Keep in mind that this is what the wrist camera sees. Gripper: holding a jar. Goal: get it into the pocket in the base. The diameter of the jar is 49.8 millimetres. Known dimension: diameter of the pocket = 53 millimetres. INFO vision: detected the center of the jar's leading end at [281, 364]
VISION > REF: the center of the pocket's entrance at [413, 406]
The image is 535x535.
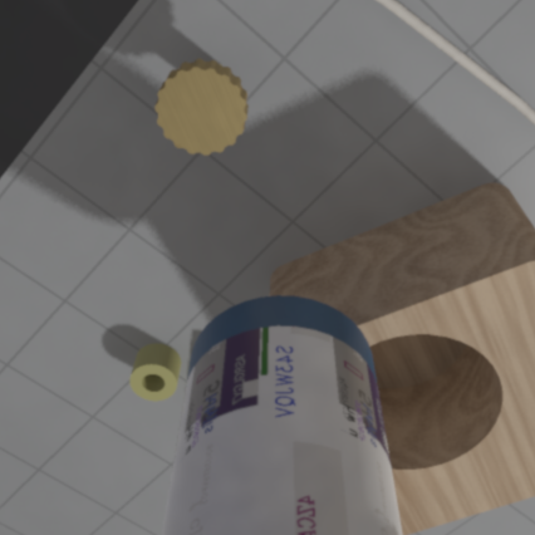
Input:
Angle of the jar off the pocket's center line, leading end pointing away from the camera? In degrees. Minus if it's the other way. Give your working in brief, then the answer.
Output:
Leading end at [281, 364]
30 mm back along its center line: [281, 448]
If it were straight, that would be at [281, 444]
The difference has a component of 4.2 px farther from the camera
At about 3.09 px/mm, that's 4.2 / 3.09 = 1.4 mm
Its back end leans asin(1.4 / 30) = 3° that way, so its leading end points closer to the camera
Final answer: -3
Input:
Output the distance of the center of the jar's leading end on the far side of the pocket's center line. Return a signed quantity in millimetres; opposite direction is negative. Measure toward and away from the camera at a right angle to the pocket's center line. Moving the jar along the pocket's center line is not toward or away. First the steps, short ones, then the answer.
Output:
Leading end at [281, 364], pocket at [413, 406]
Gap along the axis ≈ 6.4 mm
Pushed straight in, it lands at [281, 349]
Its miss has a component of 70.8 px closer to the camera
Scale that way ≈ 2.67 px/mm
Offset = 70.8 / 2.67 = 26.5 mm
Final answer: -26.5
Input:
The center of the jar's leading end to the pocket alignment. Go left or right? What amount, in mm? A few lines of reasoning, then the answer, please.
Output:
Leading end at [281, 364], pocket at [413, 406]
Gap along the axis ≈ 6.4 mm
Pushed straight in, it lands at [281, 349]
Its miss has a component of 123.4 px left
Scale that way ≈ 3.45 px/mm
Offset = 123.4 / 3.45 = 35.8 mm
Final answer: Right, 35.8 mm
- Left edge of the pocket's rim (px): [324, 415]
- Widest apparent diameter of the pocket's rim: 179 px
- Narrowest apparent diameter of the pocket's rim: 133 px
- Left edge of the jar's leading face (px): [200, 373]
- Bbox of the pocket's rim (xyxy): [324, 334, 502, 469]
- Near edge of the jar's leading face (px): [268, 297]
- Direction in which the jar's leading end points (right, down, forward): [0.00, -0.52, 0.85]
